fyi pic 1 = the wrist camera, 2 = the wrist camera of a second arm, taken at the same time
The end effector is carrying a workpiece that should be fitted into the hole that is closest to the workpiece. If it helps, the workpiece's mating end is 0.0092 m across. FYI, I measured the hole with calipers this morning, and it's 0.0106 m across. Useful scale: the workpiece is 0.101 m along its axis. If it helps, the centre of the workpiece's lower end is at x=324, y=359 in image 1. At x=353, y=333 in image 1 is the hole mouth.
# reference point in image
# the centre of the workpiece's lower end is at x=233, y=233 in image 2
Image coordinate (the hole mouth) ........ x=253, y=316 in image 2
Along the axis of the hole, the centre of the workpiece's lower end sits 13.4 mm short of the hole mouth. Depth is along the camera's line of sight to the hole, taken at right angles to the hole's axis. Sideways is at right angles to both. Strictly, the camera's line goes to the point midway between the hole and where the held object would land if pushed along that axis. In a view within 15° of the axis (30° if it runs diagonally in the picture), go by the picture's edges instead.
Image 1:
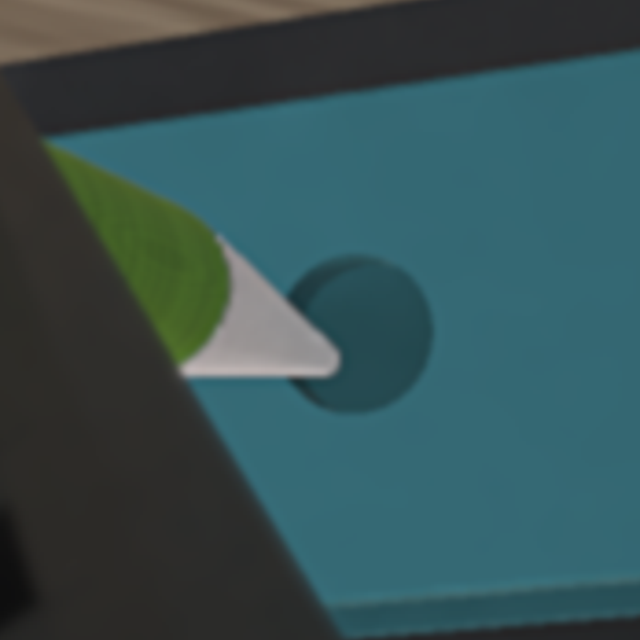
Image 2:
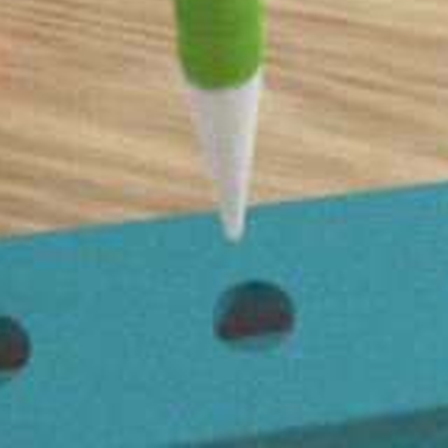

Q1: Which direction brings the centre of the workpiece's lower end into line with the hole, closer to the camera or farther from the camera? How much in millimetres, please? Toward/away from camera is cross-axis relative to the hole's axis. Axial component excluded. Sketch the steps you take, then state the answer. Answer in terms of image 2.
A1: Image 2: tip at x=233, y=233, hole at x=253, y=316
Image 1: tip at x=324, y=359, hole at x=353, y=333
Let g be the gap along the axis, d the offset away from image 2's camera, and s the offset to the right in image 2
s ≈ -1.8 mm
In image 2 it looks 10.0 mm out along the axis: 0.54 g + 0.84 d + 0.01 s = 10.0
In image 1 it looks 1.0 mm out along the axis: 0.3 g - 0.44 d + 0.85 s = 1.0
Solving: g = 13.3 mm, d = 3.3 mm
Answer: closer, 3.3 mm
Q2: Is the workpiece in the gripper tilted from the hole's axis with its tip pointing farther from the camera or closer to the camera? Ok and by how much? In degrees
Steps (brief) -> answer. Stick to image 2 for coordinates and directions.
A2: If it were straight, the workpiece would be seen about 35° from end-on
It's seen about 35° from end-on
Its rear end leans 35 - 35 = 0°
Answer: 0°
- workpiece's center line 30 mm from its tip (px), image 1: x=164, y=295
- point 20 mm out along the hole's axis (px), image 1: x=261, y=293
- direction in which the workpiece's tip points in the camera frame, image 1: [0.43, 0.16, 0.89]
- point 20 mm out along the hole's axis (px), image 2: x=247, y=222
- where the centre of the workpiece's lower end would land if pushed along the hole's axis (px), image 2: x=238, y=294
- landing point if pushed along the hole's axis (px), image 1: x=383, y=383
